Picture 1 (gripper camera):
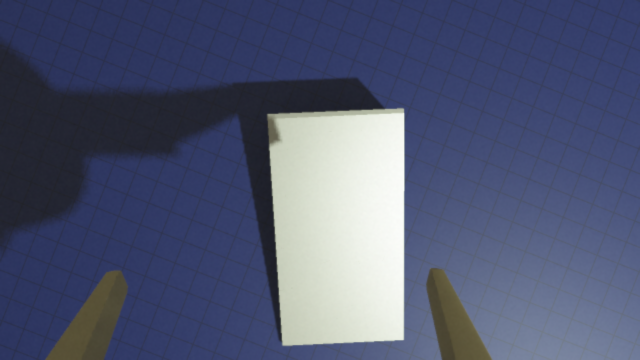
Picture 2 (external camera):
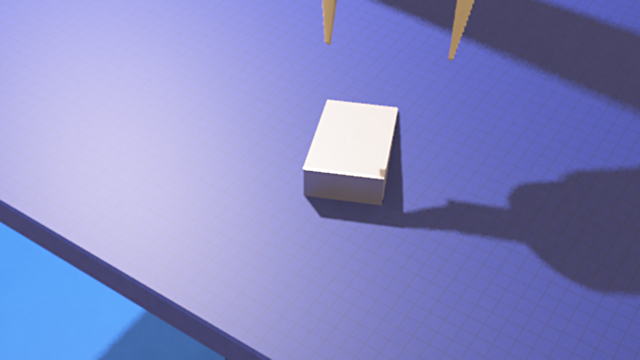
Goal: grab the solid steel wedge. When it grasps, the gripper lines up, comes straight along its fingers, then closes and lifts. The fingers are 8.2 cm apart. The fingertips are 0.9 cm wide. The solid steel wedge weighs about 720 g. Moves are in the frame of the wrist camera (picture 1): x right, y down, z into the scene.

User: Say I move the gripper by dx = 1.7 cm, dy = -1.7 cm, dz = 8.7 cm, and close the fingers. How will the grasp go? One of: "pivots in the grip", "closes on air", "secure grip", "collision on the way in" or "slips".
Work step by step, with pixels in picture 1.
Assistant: Open fingertips: (242, 201) and (421, 200)
Their height above the table: 0.8 cm
Way in: clear.
The fingers overlap it by 1.4 cm from their tips.
Width at the pads: 5.7 cm
Once gripped, the pads press on it head-on.
Weight: about 720 g
Center of mass: (337, 201)
The pads can hold that.
Answer: secure grip

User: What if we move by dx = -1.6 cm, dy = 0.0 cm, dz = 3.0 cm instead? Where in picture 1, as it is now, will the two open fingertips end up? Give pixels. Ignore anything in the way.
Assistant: (113, 259) and (358, 257)

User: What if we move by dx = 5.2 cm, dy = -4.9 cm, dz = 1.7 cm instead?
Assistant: (317, 107) and (582, 106)

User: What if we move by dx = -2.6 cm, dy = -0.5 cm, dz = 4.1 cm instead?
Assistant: (100, 240) and (329, 238)

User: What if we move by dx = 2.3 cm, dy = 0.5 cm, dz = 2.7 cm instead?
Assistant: (228, 275) and (477, 273)

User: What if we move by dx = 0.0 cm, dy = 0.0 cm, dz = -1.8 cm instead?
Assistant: (92, 295) and (445, 292)

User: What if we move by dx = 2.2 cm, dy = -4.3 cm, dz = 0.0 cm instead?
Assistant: (208, 118) and (510, 117)
